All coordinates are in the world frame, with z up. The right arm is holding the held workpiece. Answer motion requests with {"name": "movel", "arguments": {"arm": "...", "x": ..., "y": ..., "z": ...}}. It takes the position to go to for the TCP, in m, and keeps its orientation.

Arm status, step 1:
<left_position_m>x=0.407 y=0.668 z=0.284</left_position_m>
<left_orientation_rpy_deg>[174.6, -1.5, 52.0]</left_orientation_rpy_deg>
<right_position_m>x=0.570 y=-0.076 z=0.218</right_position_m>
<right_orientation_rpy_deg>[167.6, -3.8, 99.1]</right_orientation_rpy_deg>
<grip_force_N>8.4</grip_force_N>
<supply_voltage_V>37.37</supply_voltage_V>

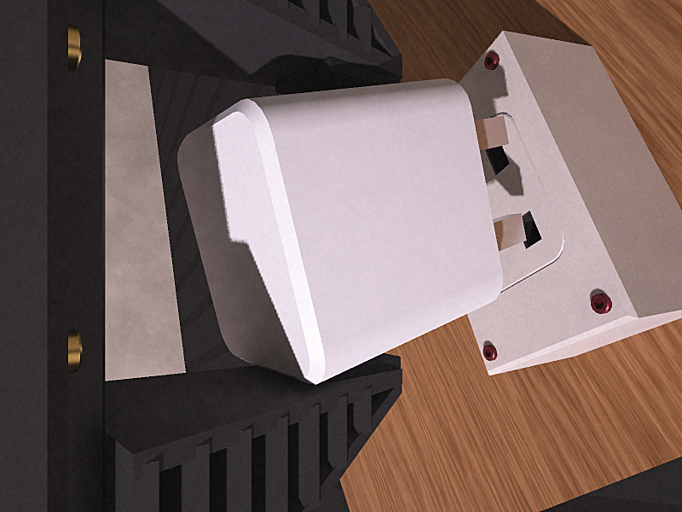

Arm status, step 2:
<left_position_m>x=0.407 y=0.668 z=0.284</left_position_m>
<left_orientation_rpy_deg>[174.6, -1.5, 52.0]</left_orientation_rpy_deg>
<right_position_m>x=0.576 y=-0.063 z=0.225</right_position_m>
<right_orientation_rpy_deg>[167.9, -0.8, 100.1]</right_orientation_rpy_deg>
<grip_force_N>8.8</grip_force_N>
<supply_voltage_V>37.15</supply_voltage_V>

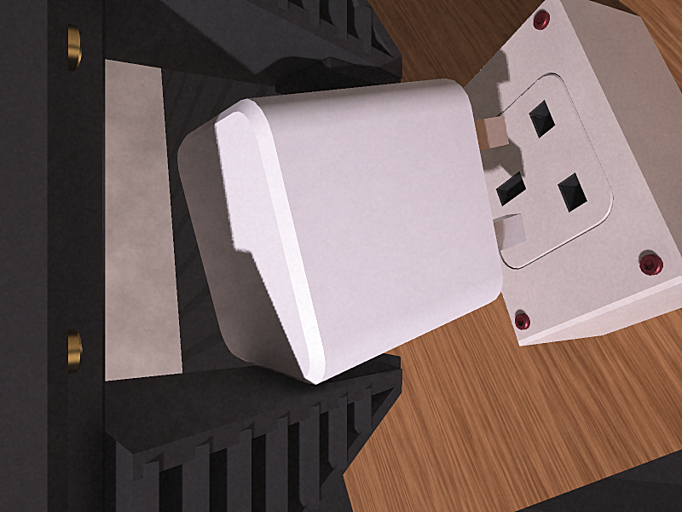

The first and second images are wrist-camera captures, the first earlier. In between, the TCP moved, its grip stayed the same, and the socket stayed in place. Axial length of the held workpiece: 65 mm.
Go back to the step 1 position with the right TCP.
{"name": "movel", "arguments": {"arm": "right", "x": 0.570, "y": -0.076, "z": 0.218}}
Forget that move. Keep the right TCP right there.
{"name": "movel", "arguments": {"arm": "right", "x": 0.576, "y": -0.063, "z": 0.225}}
